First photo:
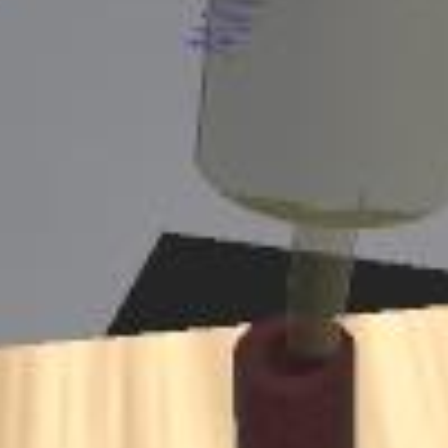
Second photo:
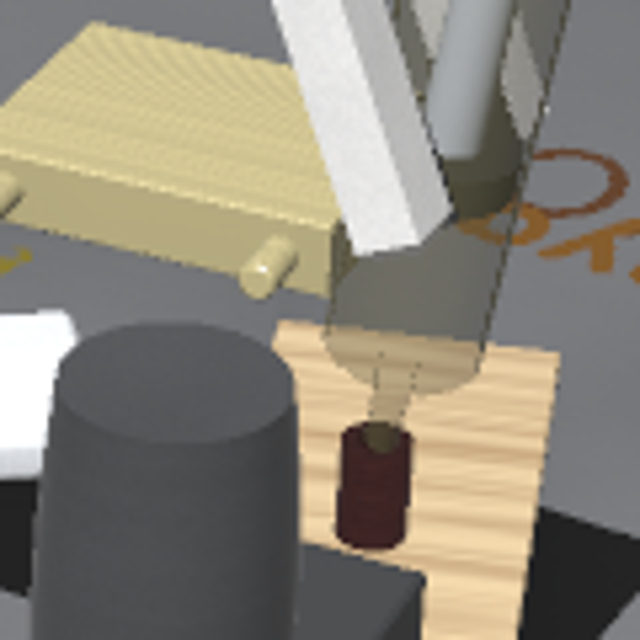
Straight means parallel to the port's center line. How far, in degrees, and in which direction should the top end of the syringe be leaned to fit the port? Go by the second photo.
6.9° to the left

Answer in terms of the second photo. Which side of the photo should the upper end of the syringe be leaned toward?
The left.

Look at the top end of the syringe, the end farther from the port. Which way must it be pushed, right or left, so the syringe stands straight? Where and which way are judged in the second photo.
Left

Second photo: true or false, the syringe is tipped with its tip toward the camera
false

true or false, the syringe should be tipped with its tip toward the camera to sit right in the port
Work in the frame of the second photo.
true

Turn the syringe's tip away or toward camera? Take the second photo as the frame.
toward

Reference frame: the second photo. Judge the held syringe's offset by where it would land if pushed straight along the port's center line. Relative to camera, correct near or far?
Far

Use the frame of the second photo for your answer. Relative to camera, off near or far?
Near

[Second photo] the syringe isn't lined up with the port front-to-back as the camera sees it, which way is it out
forward, toward the camera
